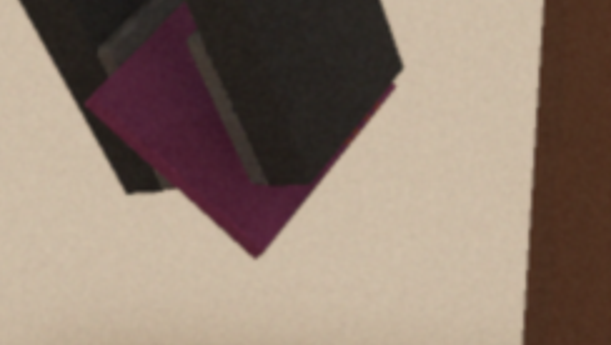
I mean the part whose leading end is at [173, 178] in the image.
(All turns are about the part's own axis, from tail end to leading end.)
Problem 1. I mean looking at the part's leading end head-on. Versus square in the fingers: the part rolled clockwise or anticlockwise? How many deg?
anticlockwise, 32 degrees
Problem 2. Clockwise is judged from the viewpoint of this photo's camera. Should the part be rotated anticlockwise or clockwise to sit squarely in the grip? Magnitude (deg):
clockwise, 32 degrees
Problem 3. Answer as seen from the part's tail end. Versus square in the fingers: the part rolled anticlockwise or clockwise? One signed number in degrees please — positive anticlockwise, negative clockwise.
-32
